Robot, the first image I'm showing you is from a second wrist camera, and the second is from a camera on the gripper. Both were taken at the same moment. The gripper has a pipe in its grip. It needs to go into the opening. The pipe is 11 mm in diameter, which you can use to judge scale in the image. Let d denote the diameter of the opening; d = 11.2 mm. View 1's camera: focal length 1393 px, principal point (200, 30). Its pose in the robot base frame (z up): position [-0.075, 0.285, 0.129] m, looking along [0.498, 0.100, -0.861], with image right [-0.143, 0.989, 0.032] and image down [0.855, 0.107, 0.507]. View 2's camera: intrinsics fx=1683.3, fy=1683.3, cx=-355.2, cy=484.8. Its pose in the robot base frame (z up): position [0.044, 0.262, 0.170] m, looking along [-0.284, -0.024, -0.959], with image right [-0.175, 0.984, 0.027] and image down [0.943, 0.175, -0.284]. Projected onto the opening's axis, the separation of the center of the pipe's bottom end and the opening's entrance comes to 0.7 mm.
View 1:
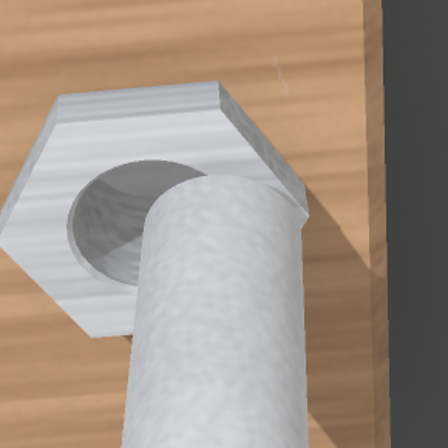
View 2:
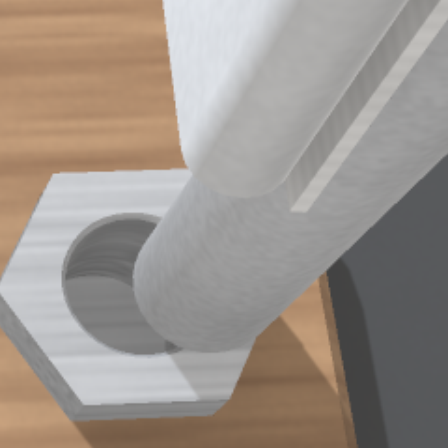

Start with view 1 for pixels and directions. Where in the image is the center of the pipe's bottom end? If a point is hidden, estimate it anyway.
(222, 234)

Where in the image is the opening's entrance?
(152, 229)

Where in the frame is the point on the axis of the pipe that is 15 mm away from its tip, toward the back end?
(216, 405)

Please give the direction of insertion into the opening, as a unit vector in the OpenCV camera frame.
[-0.03, -0.51, 0.86]

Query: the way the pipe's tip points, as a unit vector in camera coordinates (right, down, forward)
[0.04, -0.57, 0.82]

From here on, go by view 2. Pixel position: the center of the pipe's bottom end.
(206, 283)

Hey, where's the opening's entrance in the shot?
(139, 284)

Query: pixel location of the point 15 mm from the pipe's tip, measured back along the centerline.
(269, 209)

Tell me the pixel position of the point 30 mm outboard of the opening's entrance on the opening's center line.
(296, 81)

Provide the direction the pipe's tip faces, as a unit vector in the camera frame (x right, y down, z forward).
[0.04, 0.21, 0.98]

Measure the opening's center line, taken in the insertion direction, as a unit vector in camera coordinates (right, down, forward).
[-0.03, 0.28, 0.96]

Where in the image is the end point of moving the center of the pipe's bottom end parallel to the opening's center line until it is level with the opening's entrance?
(203, 287)

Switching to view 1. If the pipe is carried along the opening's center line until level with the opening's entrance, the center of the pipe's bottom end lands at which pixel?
(221, 228)

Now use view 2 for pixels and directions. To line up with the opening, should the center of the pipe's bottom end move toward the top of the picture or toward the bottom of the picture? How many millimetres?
up, 0.2 mm

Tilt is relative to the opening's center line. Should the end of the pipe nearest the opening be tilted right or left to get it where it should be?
left

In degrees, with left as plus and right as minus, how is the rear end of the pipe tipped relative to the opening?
+4.0°

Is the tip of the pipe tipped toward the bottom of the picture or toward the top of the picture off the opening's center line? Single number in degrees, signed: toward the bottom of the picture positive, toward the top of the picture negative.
-4.1
